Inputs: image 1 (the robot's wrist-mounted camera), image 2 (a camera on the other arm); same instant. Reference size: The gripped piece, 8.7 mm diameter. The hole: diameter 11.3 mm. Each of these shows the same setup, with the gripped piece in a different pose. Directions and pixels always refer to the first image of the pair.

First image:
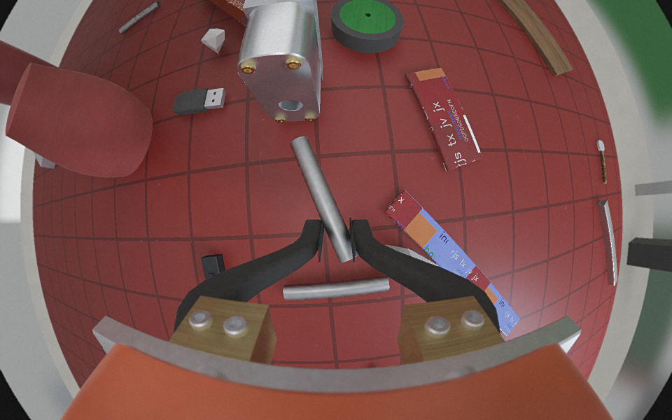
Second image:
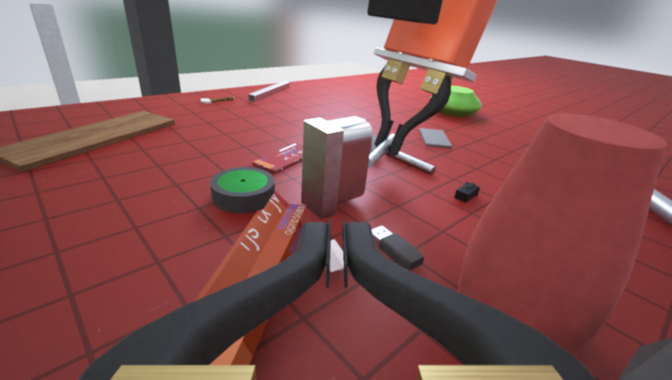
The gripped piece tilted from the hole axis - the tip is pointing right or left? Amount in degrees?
22 deg left
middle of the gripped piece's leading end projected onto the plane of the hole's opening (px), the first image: x=300, y=106
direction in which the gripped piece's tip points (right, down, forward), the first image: [-0.40, -0.91, 0.13]

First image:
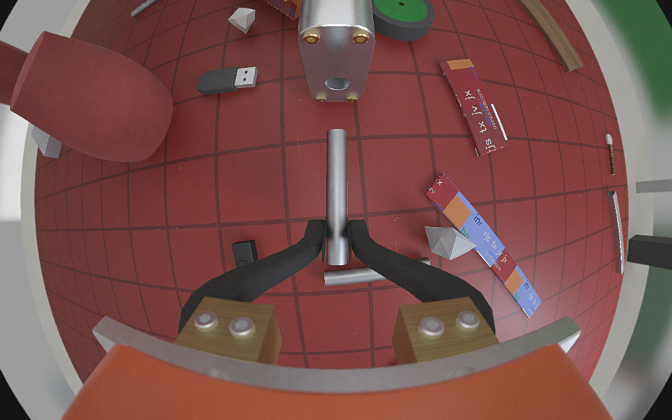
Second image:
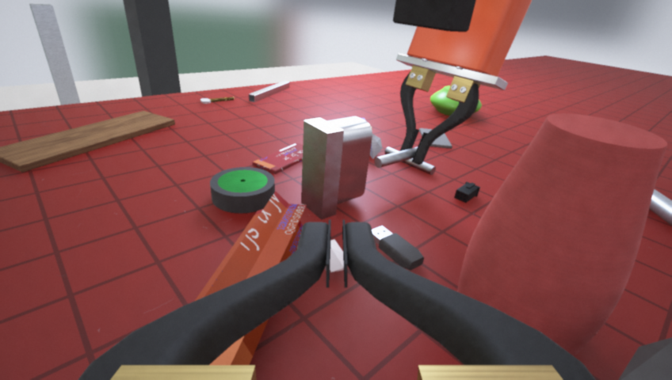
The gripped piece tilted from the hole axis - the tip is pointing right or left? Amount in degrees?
0 deg
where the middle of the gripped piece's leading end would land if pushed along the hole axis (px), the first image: x=336, y=83
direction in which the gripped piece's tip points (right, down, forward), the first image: [0.00, -1.00, 0.02]
